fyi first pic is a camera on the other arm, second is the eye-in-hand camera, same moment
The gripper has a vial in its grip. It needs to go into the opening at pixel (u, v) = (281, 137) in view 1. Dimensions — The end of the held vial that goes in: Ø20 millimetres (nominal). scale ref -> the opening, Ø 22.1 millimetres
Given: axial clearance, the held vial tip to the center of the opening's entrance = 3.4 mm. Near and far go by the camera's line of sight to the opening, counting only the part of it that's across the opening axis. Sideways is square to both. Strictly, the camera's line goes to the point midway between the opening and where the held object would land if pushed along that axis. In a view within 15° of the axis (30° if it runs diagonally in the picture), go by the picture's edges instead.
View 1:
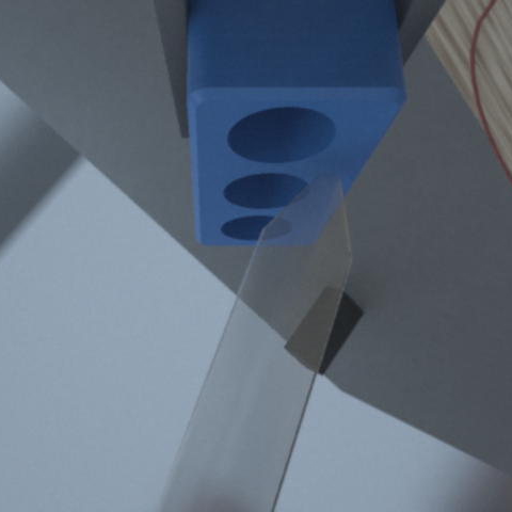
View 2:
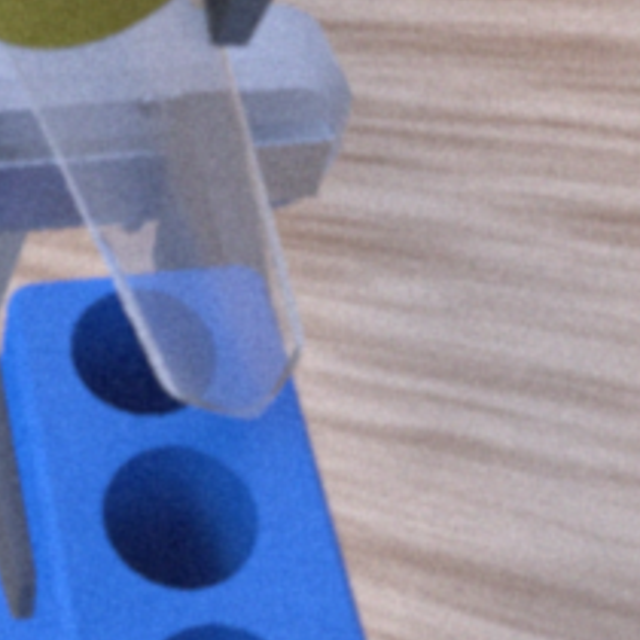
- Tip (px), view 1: (329, 178)
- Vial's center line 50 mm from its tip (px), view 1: (255, 391)
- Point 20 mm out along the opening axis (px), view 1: (285, 229)
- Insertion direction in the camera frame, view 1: [0.00, -0.96, 0.30]
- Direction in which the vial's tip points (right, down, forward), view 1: [0.37, -0.87, 0.32]
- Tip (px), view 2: (248, 403)
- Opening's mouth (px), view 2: (143, 350)
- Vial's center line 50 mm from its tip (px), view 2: (177, 209)
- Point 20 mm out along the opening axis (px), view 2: (166, 277)
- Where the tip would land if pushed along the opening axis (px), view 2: (243, 414)
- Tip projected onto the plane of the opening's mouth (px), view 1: (328, 165)
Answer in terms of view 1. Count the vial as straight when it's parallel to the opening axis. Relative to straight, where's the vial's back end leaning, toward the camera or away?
It's leaning toward the camera.
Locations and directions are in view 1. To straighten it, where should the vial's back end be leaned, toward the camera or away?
It should be leaned away from the camera.
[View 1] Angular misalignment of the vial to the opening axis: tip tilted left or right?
Right
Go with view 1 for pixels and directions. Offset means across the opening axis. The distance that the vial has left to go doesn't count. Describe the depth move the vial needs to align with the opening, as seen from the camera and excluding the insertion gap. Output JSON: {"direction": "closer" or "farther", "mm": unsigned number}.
{"direction": "closer", "mm": 14}
